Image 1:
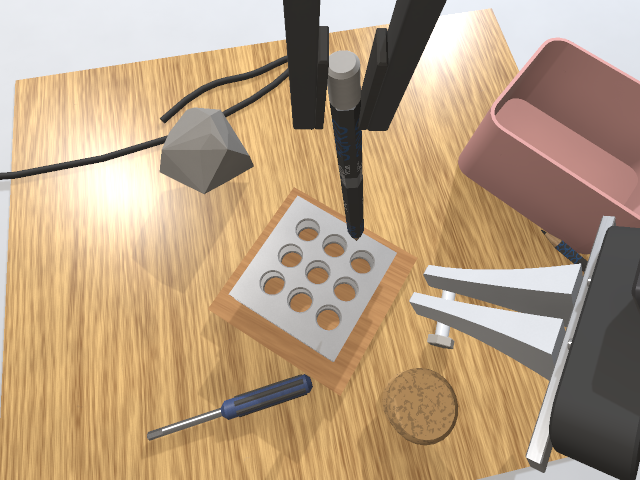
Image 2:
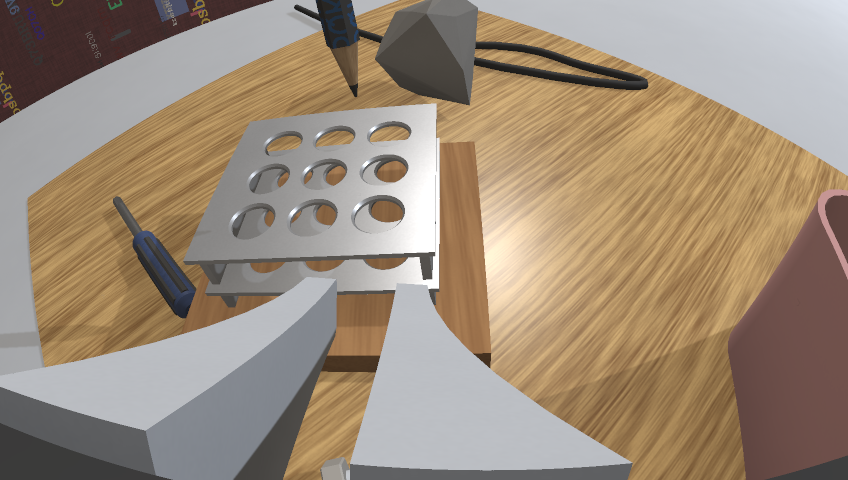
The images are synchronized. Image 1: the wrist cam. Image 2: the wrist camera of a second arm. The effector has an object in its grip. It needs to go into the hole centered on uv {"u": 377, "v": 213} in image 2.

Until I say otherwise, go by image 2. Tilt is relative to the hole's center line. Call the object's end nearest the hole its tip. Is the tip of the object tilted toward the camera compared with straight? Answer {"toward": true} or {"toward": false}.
{"toward": true}
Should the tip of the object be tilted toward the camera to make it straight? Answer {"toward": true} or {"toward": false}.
{"toward": false}
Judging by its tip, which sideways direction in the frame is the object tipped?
Right
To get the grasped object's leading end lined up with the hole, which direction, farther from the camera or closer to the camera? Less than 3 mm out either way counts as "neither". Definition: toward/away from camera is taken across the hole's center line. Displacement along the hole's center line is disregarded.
Closer
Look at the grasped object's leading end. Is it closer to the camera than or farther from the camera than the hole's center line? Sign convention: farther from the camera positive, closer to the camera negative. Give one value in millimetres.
7
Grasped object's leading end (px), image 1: (356, 240)
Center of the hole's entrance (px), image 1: (362, 262)
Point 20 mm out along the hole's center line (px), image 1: (365, 253)
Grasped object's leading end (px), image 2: (356, 96)
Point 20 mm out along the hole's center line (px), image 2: (366, 161)
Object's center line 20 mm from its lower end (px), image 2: (339, 26)
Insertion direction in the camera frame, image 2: [0.09, 0.67, 0.74]
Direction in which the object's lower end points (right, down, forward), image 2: [0.14, 0.73, 0.66]
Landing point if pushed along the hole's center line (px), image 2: (377, 196)
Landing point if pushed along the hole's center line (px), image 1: (351, 257)
